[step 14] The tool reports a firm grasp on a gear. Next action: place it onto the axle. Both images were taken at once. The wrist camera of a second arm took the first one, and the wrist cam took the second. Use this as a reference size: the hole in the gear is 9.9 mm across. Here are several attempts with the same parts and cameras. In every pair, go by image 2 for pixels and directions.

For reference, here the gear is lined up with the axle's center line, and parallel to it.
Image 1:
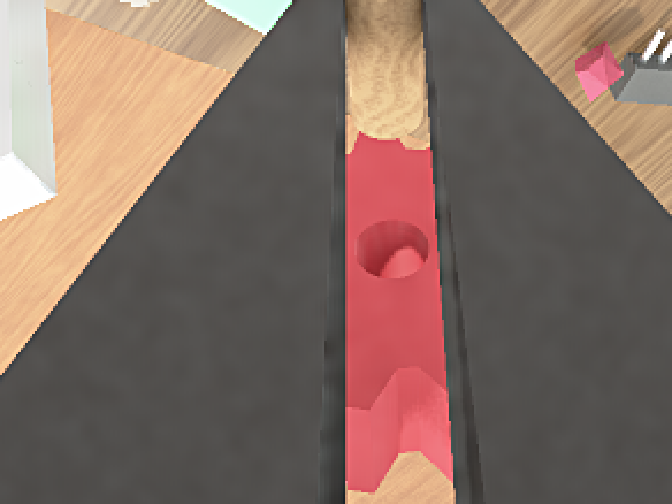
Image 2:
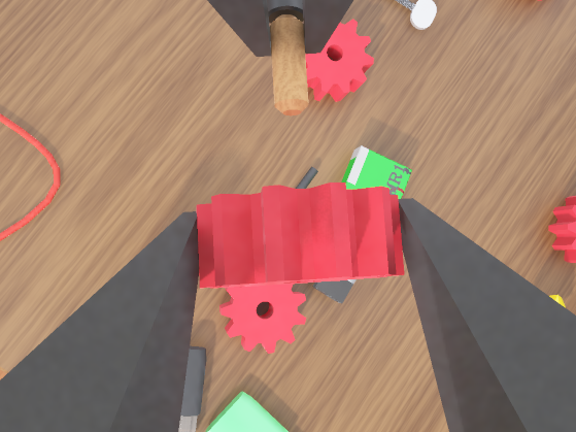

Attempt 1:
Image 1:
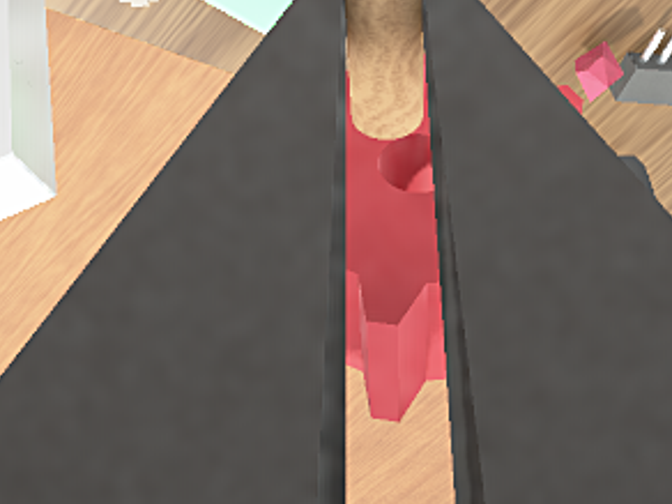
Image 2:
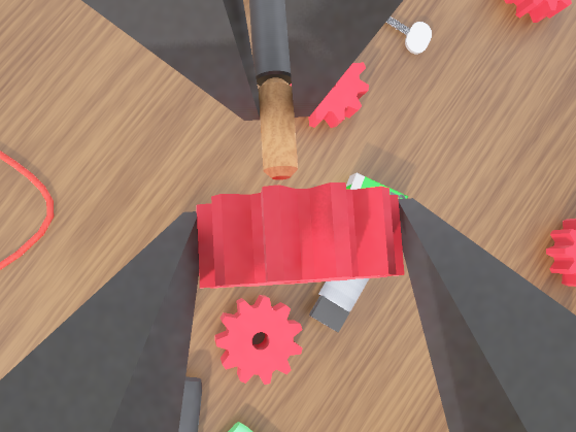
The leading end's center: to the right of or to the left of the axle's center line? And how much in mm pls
right, 4 mm
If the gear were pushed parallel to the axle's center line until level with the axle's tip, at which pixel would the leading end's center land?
[295, 176]
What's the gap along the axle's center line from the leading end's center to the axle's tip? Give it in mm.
7 mm

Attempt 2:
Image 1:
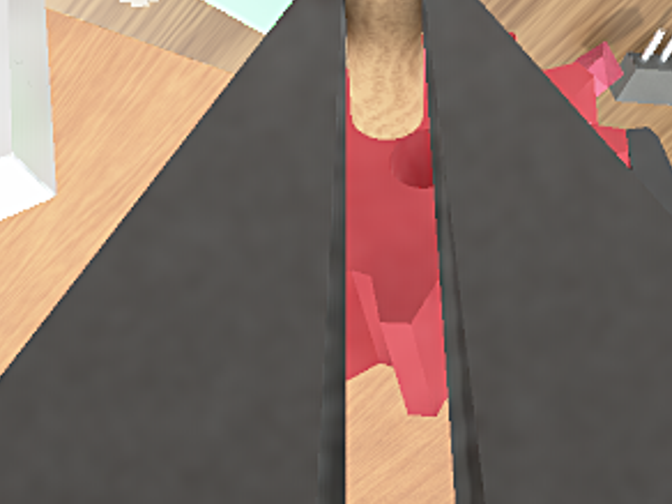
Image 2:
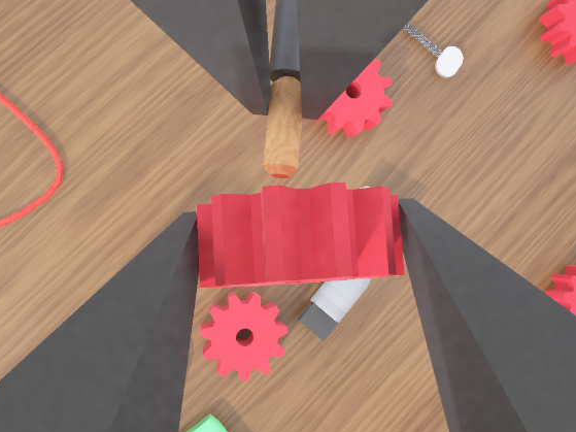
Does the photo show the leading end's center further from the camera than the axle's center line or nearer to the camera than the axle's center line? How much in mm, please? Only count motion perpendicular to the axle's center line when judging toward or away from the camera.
0 mm
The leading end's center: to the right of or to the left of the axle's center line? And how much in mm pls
right, 5 mm
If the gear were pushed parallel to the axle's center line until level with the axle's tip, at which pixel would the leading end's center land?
[299, 178]
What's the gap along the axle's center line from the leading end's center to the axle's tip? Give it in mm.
6 mm

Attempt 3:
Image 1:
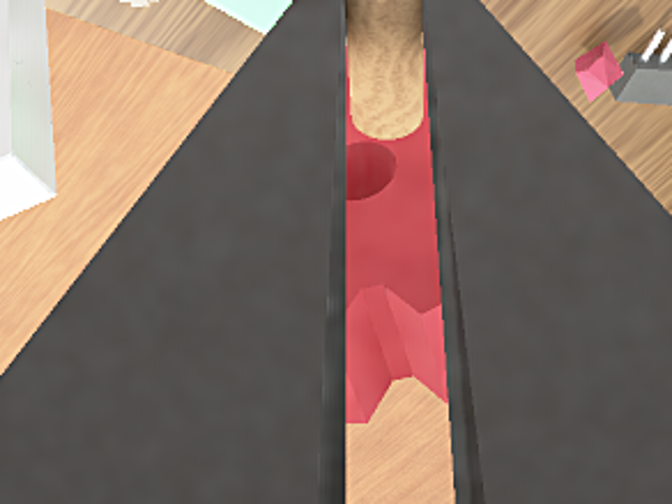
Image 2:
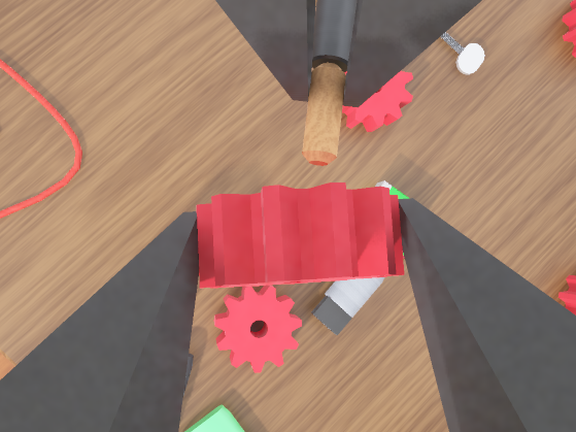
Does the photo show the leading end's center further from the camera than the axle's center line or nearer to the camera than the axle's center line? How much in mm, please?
further, 2 mm
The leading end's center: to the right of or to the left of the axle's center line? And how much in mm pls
left, 4 mm
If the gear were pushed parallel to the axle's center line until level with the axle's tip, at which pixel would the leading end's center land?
[302, 163]
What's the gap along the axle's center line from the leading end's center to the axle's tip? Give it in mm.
10 mm

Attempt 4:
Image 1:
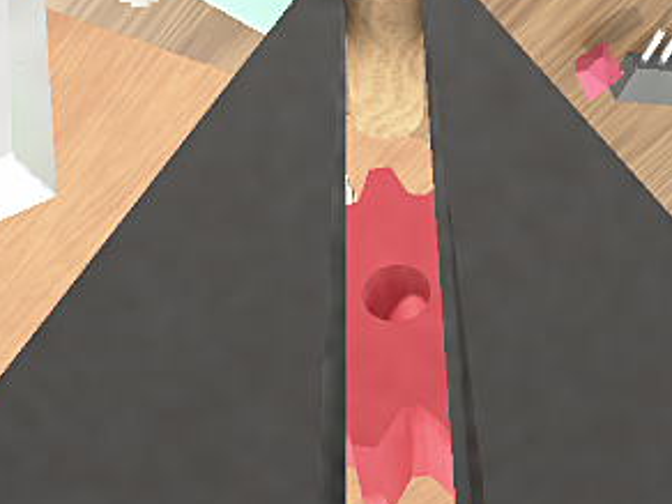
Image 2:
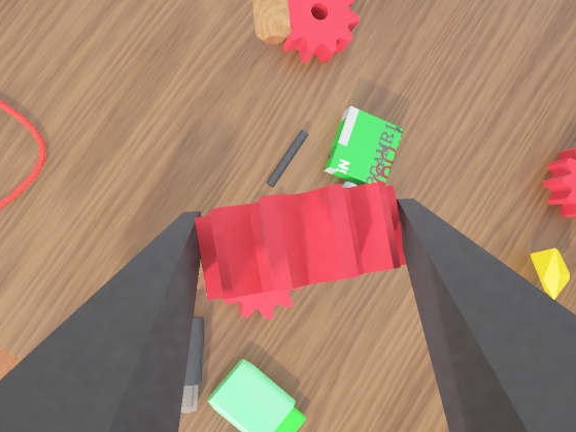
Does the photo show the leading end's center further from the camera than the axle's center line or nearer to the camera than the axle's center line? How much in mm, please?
further, 5 mm
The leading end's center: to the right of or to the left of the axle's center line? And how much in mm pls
right, 1 mm
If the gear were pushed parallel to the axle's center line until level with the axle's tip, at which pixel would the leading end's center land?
[277, 49]
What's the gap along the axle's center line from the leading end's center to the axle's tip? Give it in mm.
39 mm

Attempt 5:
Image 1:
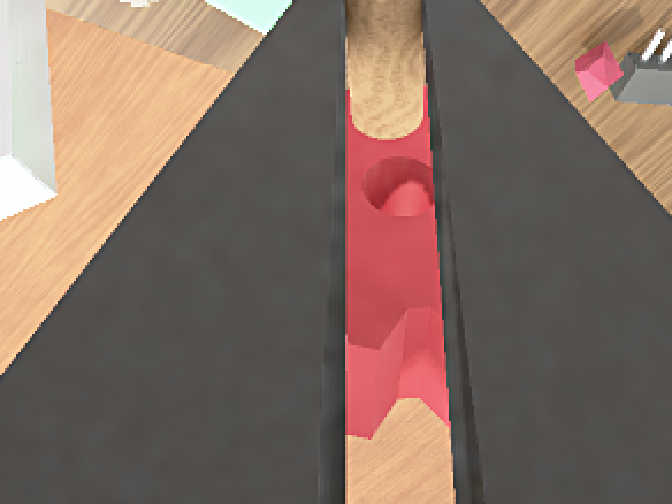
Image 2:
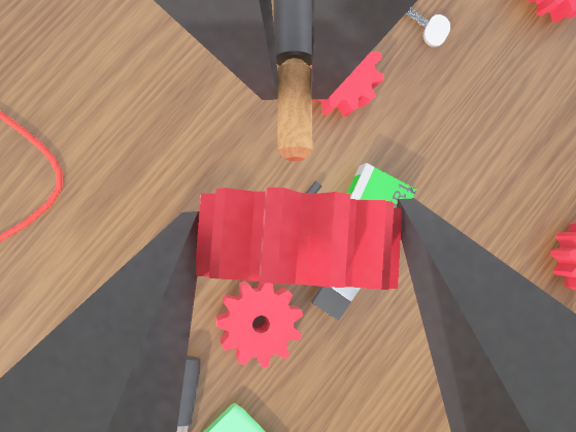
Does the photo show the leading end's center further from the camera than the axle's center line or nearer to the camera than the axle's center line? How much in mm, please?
0 mm
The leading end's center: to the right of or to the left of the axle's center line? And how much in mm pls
right, 1 mm
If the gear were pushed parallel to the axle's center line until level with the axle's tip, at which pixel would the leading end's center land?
[301, 159]
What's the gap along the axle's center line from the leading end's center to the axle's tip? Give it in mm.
11 mm
